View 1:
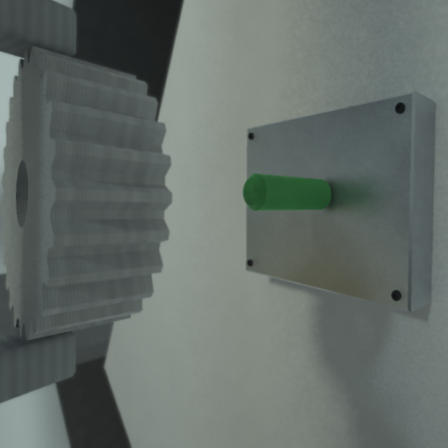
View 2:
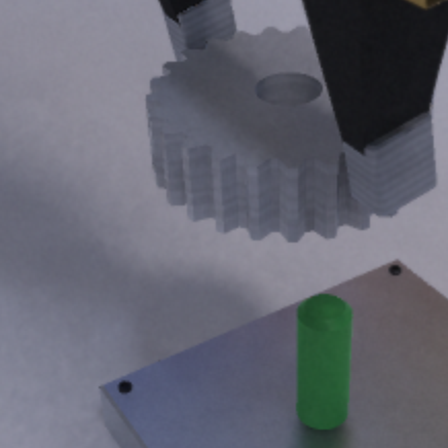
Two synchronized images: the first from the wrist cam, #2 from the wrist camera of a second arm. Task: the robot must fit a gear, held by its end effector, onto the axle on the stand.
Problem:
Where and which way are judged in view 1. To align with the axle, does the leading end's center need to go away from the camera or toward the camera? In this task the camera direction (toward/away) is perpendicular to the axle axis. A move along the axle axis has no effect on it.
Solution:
away

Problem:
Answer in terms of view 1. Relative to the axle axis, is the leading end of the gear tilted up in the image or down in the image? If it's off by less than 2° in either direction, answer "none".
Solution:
none

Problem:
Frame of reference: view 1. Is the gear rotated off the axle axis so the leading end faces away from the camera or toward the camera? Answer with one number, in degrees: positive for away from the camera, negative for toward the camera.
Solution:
1
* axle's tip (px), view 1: (250, 191)
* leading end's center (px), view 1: (117, 197)
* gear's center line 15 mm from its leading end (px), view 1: (34, 194)
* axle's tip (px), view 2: (324, 306)
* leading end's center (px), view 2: (289, 158)
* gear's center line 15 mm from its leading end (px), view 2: (288, 96)
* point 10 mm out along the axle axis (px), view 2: (325, 273)
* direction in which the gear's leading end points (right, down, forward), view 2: [0.04, 0.79, 0.61]
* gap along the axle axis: 42.9 mm
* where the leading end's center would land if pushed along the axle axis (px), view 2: (289, 312)
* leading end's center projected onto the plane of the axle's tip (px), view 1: (264, 199)

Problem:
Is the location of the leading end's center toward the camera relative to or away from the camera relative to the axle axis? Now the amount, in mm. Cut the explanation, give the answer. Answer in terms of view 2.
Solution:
toward, 2.6 mm

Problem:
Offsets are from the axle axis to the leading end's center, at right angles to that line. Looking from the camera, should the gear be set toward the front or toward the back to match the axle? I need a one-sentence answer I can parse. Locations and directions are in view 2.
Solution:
It should be set toward the back.
